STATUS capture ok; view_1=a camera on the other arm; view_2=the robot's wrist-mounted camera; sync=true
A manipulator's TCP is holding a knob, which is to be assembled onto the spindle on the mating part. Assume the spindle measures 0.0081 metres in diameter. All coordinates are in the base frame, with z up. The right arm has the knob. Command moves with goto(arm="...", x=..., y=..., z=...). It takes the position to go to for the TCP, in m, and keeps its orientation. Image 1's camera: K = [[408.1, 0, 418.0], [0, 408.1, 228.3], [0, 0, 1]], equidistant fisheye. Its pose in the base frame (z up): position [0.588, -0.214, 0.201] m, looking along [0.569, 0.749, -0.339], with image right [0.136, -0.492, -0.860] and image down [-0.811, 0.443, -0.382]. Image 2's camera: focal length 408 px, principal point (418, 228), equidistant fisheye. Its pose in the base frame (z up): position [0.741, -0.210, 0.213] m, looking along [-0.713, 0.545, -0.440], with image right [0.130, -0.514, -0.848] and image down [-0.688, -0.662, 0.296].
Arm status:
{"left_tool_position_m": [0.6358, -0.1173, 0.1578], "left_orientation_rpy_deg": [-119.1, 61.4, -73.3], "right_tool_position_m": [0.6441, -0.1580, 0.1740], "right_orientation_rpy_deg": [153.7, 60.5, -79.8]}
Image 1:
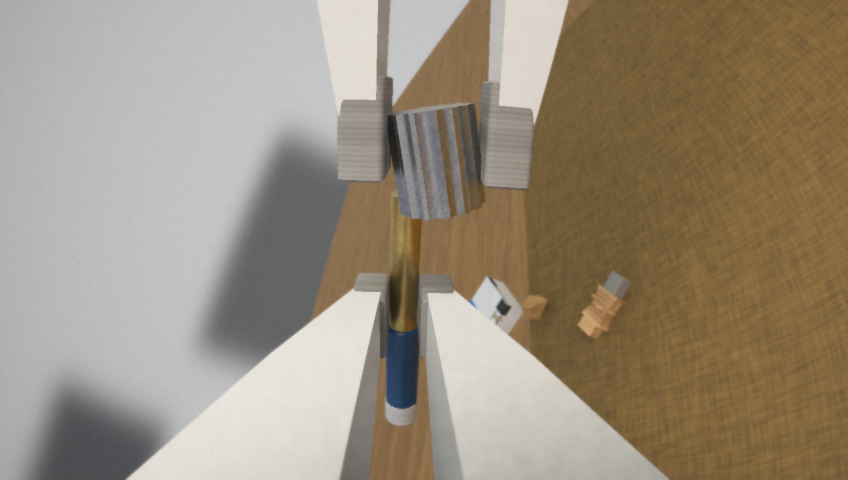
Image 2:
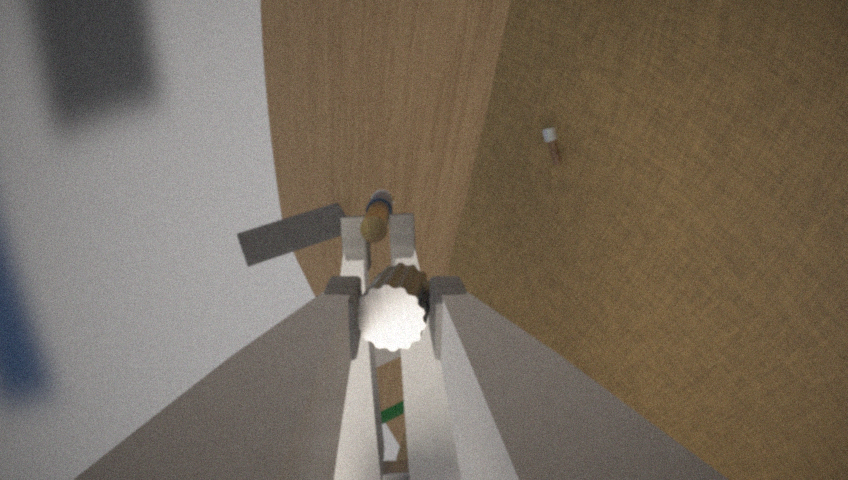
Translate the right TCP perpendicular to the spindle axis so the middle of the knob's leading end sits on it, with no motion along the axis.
goto(arm="right", x=0.6581, y=-0.1438, z=0.1774)
